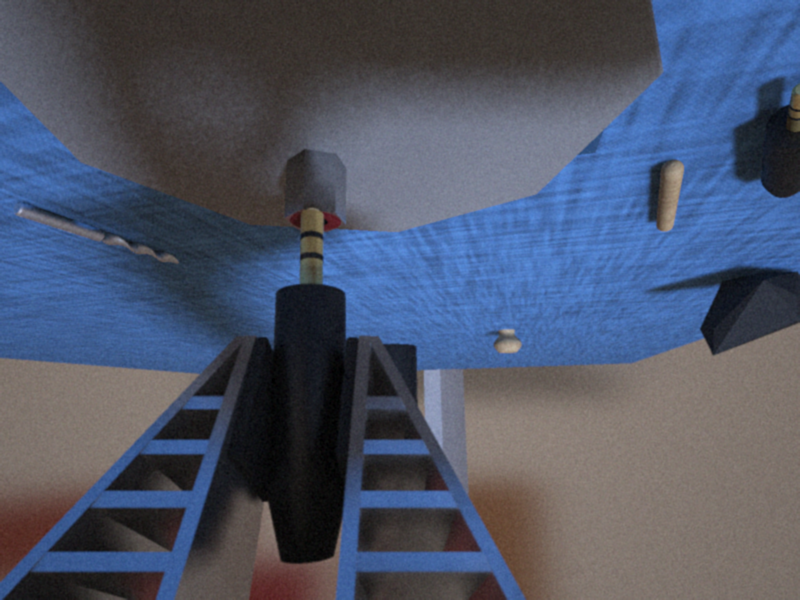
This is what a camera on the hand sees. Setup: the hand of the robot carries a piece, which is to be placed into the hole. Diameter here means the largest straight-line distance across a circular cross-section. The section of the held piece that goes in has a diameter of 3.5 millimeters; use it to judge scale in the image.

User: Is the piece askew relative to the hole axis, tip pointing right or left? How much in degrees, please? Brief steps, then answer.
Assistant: Tip at (312, 211)
30 mm back along its center line: (309, 405)
If it were straight, that would be at (306, 406)
The difference has a component of 3.5 px right
At about 7.24 px/mm, that's 3.5 / 7.24 = 0.5 mm
Its back end leans asin(0.5 / 30) = 1° that way, so its tip points left
Answer: 1 degree left
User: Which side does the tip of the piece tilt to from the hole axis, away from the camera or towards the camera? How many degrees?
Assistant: 6 degrees away
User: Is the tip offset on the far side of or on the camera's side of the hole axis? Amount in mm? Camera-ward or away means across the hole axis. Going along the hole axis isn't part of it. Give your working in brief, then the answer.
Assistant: Tip at (312, 211), hole at (315, 221)
Gap along the axis ≈ 0.3 mm
Pushed straight in, it lands at (312, 210)
Its miss has a component of 10.8 px towards the camera
Scale that way ≈ 2.44 px/mm
Offset = 10.8 / 2.44 = 4.4 mm
Answer: 4.4 mm to the camera's side
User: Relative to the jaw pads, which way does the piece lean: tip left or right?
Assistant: left
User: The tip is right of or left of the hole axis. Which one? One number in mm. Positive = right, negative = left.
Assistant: -0.6
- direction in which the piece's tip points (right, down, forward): [-0.05, -0.95, 0.31]
